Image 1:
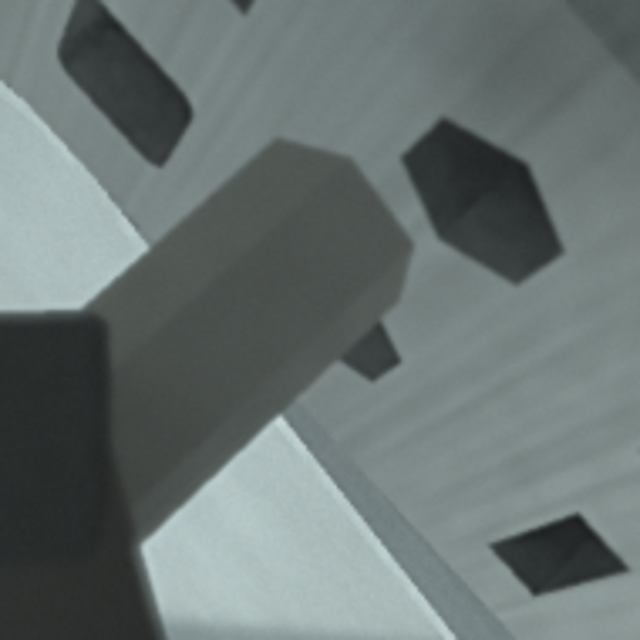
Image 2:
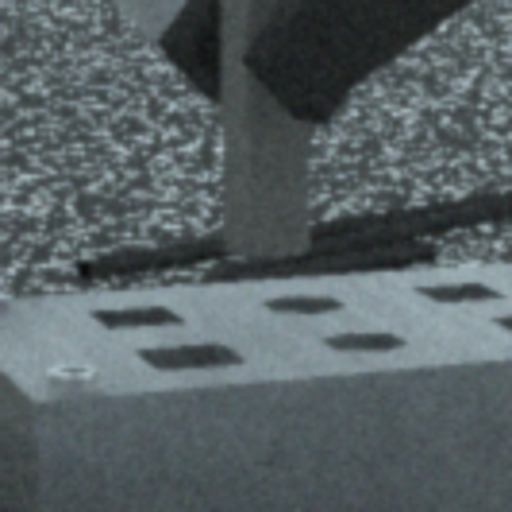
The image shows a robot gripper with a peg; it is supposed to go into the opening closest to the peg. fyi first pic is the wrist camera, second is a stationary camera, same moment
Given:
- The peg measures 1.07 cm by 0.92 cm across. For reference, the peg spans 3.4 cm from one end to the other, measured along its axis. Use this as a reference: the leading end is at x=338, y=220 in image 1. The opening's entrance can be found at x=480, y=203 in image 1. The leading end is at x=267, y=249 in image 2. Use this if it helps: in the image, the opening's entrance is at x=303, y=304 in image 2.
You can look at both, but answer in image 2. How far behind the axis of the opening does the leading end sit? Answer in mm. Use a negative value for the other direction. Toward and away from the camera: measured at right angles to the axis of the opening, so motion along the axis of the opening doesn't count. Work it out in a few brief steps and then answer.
Image 2: leading end at x=267, y=249, opening at x=303, y=304
Image 1: leading end at x=338, y=220, opening at x=480, y=203
Let g be the gap along the axis, d the offset away from image 2's camera, and s the offset to the right in image 2
s ≈ -4.4 mm
In image 2 it looks 6.8 mm out along the axis: 0.98 g + 0.22 d = 6.8
In image 1 it looks 5.6 mm out along the axis: 0.84 g - 0.5 d + 0.19 s = 5.6
Solving: g = 7.1 mm, d = -0.9 mm
Answer: -0.9
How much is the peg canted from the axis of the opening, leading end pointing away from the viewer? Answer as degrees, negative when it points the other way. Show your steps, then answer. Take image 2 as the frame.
If it were straight, the peg would be seen about 78° from end-on
It's seen about 78° from end-on
Its tail end leans 78 - 78 = 0°
Answer: 0
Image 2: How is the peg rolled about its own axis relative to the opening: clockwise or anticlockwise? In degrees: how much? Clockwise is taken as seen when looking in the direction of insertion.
19° anticlockwise
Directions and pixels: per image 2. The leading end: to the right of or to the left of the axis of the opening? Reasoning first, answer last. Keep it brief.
Leading end at x=267, y=249, opening at x=303, y=304
Gap along the axis ≈ 7.2 mm
Pushed straight in, it lands at x=268, y=306
Its miss has a component of 35.3 px to the left
Scale that way ≈ 8.08 px/mm
Offset = 35.3 / 8.08 = 4.4 mm
Answer: left
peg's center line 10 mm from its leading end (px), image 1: x=205, y=341
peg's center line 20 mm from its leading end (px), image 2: x=265, y=89
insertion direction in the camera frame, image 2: [-0.05, 0.96, 0.26]
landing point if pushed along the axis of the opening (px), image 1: x=429, y=137
